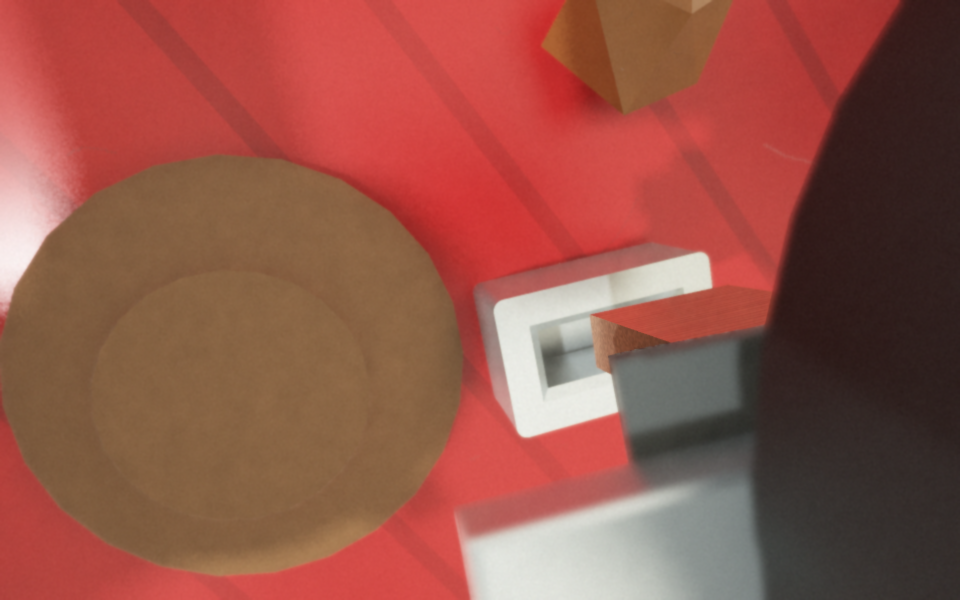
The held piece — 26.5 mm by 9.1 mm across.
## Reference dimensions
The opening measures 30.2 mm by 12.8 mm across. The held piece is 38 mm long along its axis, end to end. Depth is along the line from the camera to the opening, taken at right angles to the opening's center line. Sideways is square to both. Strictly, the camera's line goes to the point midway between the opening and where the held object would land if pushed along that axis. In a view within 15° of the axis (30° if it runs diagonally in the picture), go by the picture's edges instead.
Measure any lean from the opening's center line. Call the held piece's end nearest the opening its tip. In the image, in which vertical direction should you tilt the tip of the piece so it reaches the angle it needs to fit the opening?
Up
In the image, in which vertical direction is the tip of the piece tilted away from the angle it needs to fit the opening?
Down
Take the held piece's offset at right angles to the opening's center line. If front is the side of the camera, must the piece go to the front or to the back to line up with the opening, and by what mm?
To the back, 5 mm.
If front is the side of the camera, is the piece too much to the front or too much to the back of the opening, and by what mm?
Too much to the front, 5 mm.
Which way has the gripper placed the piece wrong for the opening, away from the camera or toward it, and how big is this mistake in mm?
Toward the camera, 5 mm.
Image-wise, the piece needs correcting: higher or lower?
Lower
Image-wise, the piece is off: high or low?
High
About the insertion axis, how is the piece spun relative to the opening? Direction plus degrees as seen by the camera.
CW 3°
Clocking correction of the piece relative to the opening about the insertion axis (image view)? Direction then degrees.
CCW 3 deg
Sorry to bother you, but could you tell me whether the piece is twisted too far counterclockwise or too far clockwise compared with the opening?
Clockwise
